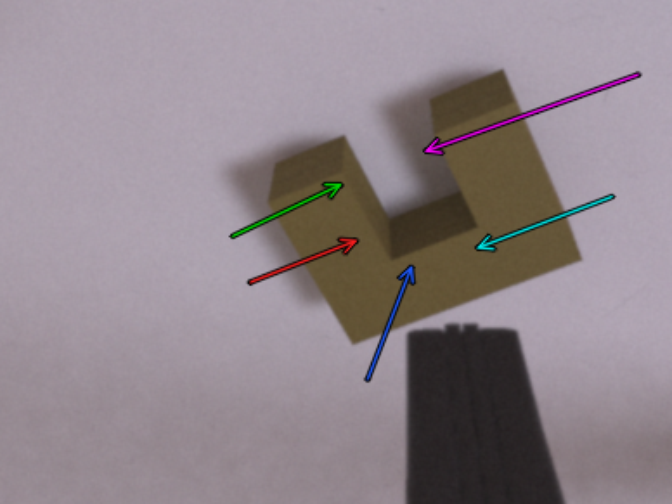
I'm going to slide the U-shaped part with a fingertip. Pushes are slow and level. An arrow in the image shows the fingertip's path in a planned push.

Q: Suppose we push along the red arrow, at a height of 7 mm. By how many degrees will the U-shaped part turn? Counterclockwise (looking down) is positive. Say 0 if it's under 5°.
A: 0

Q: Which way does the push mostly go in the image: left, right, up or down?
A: right

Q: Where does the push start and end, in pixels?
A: From (250, 282) to (355, 241)
